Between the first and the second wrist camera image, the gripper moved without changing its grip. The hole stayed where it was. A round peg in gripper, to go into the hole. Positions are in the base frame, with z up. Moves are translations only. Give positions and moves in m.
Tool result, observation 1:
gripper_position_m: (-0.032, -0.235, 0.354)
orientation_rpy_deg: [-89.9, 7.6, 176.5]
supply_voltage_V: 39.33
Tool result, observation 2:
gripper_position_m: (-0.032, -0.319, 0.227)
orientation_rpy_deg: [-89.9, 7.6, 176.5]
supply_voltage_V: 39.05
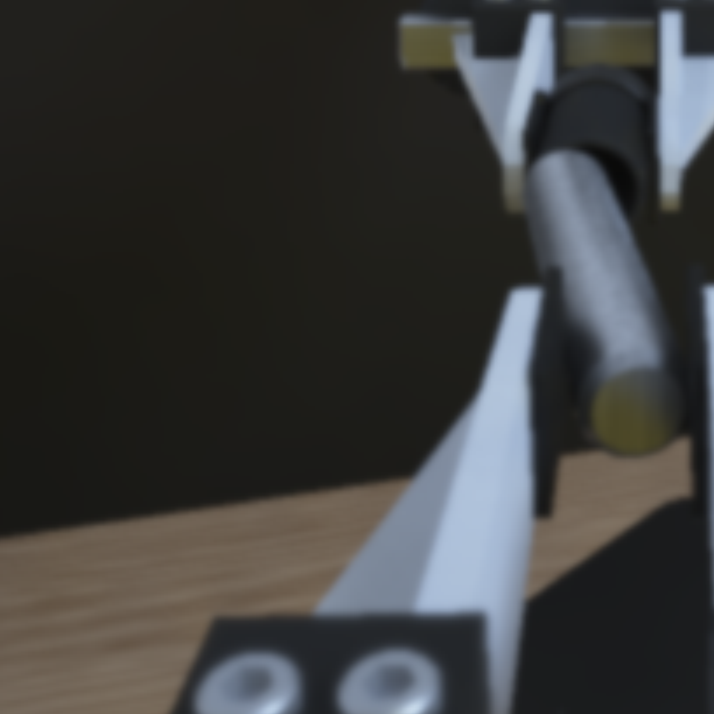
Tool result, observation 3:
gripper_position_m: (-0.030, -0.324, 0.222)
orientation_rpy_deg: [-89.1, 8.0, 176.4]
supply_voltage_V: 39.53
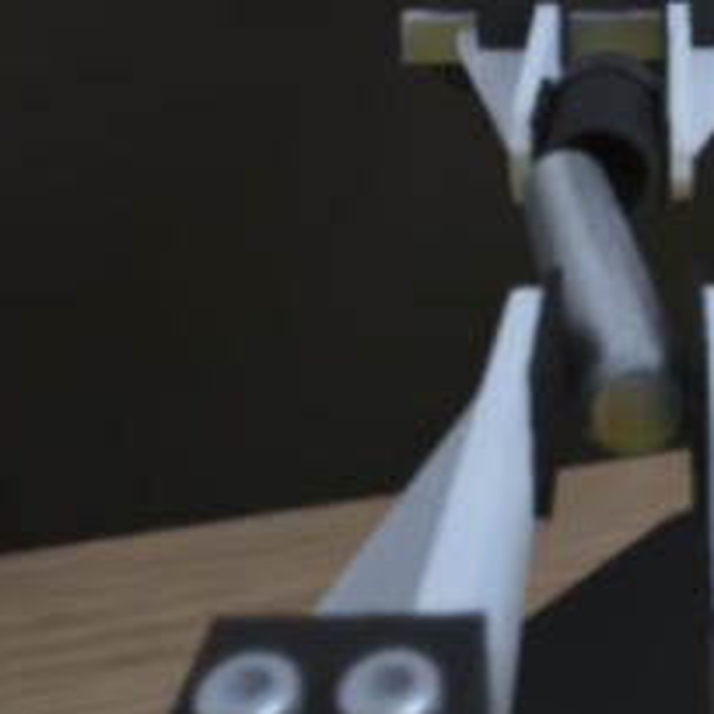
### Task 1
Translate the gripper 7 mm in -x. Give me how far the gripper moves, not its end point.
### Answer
(-0.007, 0.000, 0.000)
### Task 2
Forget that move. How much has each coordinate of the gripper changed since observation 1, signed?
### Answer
(0.002, -0.089, -0.132)
